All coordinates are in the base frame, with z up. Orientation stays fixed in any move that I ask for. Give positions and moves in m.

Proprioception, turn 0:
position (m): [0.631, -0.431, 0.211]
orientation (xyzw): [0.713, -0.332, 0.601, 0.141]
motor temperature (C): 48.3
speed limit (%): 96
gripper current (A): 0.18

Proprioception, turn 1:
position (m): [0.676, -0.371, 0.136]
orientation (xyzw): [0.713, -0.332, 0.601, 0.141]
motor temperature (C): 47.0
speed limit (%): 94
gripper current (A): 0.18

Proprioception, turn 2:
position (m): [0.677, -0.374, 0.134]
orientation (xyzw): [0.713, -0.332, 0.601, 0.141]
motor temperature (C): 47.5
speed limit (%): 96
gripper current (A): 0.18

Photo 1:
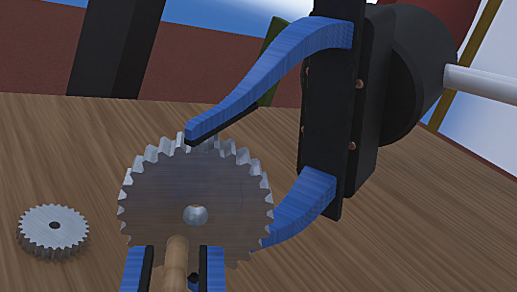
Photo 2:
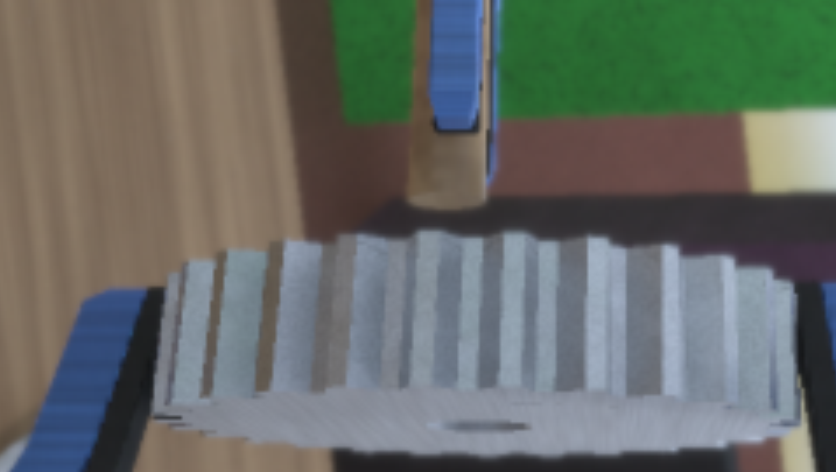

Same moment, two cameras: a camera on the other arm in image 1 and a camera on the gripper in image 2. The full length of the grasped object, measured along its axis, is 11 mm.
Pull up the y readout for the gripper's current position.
-0.374
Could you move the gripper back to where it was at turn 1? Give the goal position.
[0.676, -0.371, 0.136]
